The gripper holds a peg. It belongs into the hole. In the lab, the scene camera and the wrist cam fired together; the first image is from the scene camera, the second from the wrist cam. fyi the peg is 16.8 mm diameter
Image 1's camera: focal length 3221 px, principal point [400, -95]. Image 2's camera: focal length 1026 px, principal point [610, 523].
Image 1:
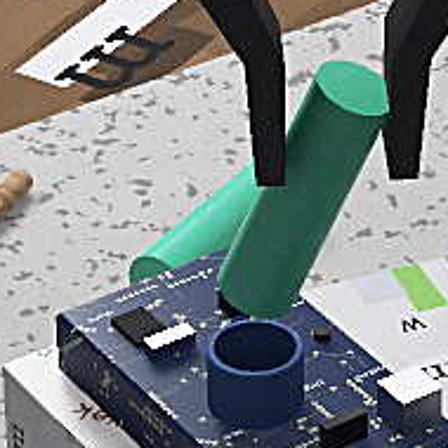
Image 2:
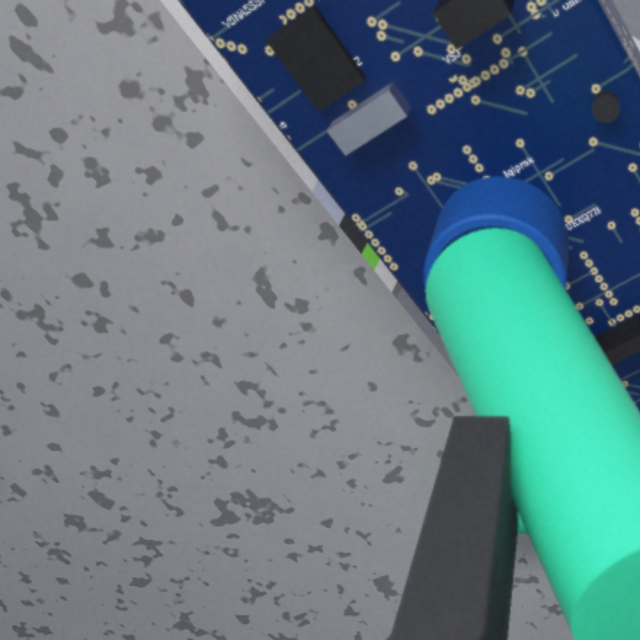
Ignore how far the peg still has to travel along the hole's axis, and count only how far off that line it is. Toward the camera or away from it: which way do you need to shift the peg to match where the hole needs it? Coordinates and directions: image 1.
Toward
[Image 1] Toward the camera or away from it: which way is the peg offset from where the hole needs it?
Away
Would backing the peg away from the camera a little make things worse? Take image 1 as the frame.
Yes
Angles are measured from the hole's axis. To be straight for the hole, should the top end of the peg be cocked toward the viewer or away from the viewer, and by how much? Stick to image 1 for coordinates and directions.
Away from the viewer, 5°
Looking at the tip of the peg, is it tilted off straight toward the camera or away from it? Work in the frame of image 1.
Away
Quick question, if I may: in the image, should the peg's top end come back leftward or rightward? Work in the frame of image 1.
It should come back 21° leftward.
